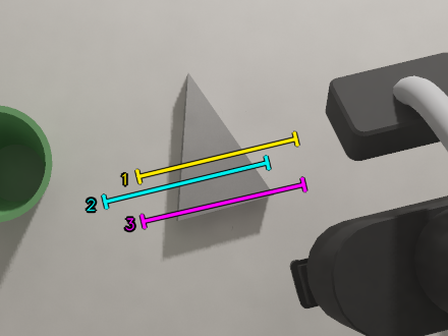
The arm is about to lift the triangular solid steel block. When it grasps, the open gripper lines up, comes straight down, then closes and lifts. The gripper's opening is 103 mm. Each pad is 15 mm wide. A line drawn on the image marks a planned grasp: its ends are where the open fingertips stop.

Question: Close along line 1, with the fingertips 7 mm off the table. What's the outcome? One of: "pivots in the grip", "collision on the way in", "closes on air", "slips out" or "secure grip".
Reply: secure grip
